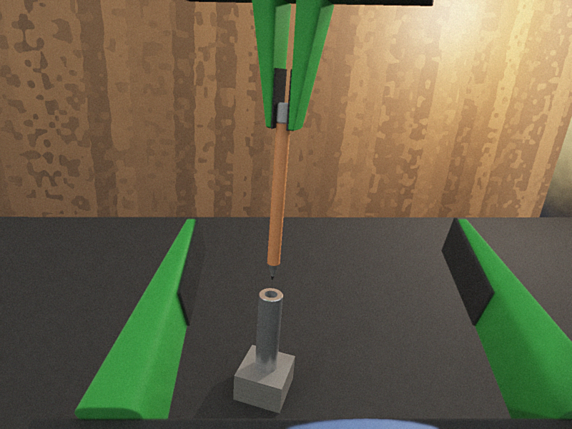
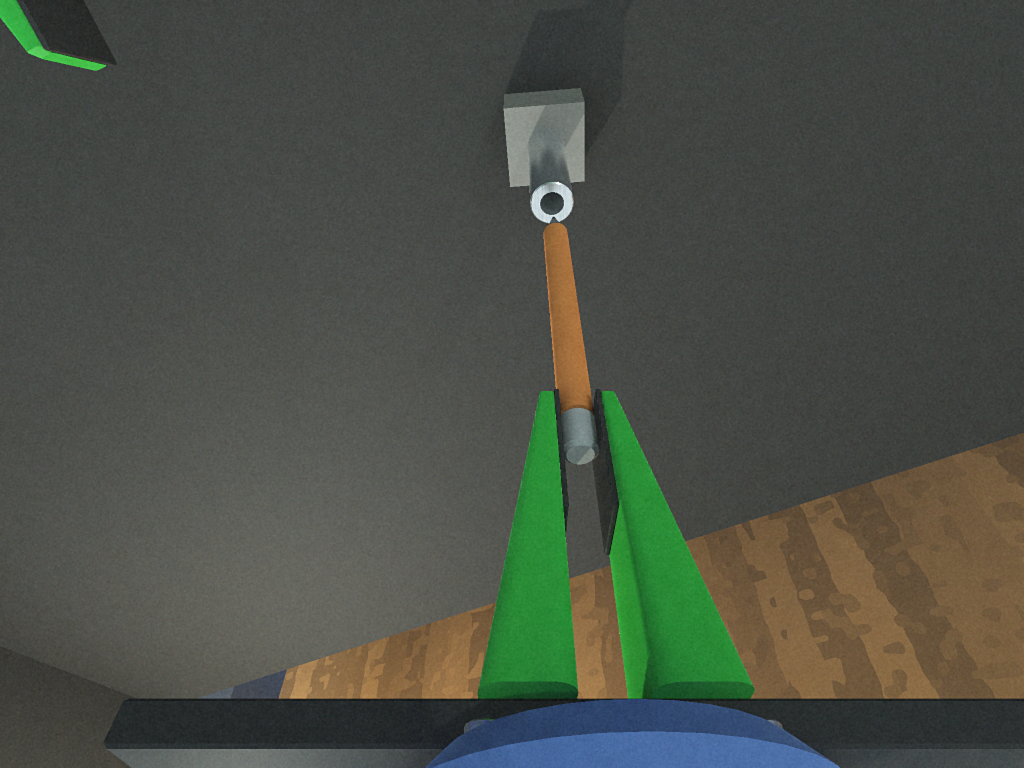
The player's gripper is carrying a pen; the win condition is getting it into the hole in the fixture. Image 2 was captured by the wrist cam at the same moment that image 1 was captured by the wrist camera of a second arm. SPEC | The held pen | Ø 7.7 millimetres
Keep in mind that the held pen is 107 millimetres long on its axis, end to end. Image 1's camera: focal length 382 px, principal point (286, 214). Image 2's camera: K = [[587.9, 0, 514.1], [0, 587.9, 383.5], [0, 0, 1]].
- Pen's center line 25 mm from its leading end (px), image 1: (274, 243)
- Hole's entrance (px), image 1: (271, 294)
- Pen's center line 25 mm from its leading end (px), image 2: (557, 254)
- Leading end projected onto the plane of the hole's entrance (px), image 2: (552, 204)
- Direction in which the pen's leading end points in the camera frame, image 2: [0.00, -0.66, 0.75]
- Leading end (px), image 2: (553, 217)
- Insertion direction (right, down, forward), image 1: [-0.08, 0.94, 0.34]
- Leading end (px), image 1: (272, 279)
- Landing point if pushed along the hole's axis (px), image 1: (271, 294)
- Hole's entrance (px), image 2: (552, 203)
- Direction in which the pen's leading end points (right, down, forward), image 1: [-0.08, 0.94, 0.34]
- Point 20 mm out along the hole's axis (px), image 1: (273, 266)
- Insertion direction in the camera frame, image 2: [0.00, -0.66, 0.75]
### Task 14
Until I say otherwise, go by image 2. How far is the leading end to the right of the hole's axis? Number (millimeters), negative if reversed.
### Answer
0.0
